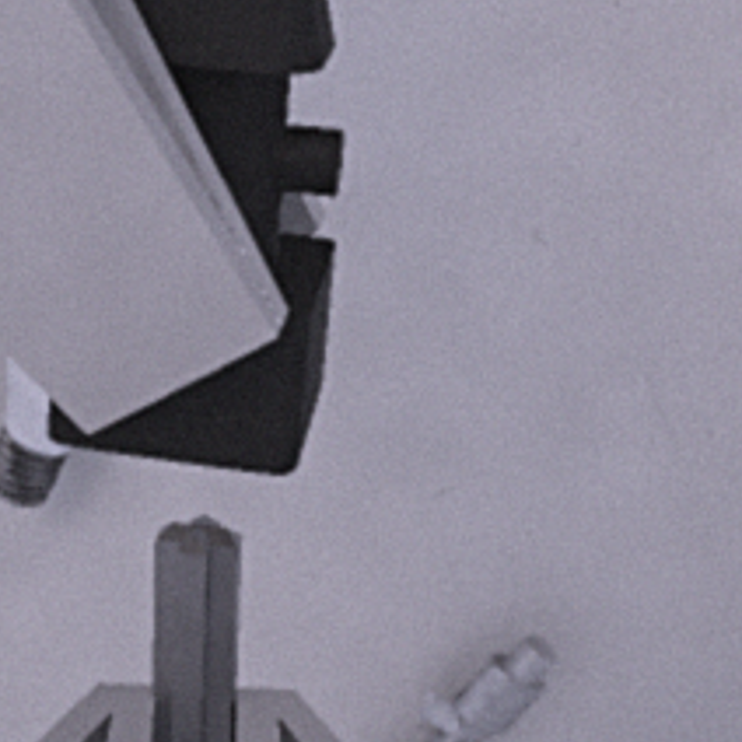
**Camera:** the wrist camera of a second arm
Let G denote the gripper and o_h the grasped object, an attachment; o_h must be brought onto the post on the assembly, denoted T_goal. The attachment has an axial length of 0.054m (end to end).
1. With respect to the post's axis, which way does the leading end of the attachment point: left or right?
left
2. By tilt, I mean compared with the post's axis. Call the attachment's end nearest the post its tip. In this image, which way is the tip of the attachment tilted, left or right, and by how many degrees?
Left, 2 degrees
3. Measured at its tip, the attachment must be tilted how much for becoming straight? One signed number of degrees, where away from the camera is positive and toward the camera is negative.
-5°
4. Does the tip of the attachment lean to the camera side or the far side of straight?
It leans to the far side, by 5°.
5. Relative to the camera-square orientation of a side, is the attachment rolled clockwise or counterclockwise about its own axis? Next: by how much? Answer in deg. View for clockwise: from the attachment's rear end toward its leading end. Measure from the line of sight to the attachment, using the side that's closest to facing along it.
clockwise, 9°
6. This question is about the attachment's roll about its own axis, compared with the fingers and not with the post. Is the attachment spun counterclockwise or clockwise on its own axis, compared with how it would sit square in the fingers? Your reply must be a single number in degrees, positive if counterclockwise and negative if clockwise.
0
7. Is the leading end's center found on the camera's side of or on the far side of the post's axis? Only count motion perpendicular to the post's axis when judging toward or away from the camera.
camera's side
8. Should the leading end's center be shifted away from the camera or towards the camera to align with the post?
away
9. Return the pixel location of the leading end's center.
(191, 412)
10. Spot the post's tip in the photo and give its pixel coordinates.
(199, 524)
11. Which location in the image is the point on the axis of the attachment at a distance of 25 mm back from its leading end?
(214, 77)
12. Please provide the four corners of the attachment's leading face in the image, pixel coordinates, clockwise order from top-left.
(103, 354), (324, 382), (294, 480), (42, 444)
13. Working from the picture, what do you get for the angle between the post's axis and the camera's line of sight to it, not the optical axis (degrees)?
66°
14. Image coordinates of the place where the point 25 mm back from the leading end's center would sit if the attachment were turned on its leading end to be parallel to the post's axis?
(198, 72)
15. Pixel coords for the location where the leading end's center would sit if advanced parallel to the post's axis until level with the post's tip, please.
(187, 570)
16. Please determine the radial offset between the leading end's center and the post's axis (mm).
9 mm
